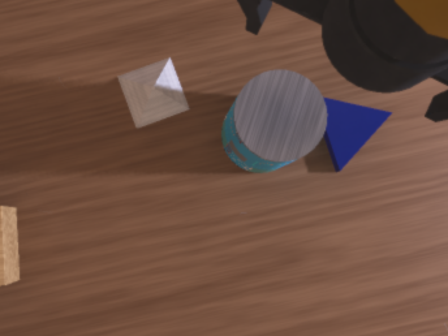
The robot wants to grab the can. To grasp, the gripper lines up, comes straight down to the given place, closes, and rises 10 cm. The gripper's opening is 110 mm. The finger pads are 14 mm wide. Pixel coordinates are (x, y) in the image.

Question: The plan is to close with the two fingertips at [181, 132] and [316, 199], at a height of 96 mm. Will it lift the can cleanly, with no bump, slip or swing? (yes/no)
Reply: no
